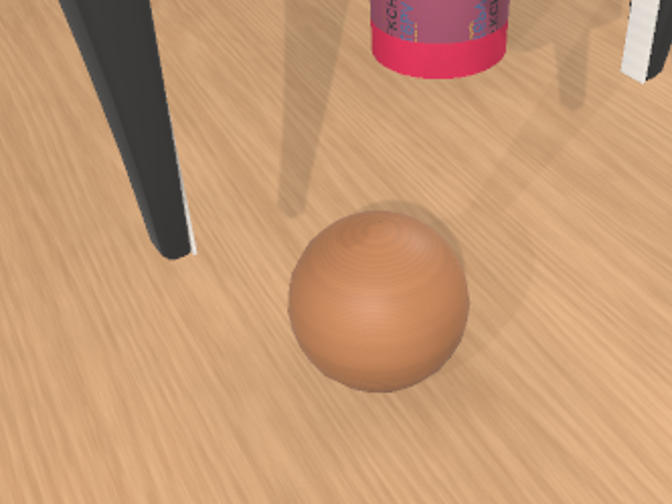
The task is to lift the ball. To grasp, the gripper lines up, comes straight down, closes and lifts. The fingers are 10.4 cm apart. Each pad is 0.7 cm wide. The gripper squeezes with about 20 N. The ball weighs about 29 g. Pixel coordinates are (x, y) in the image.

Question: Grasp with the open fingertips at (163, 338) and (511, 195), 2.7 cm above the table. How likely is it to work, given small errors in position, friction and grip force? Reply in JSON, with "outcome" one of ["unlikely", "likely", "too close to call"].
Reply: {"outcome": "too close to call"}
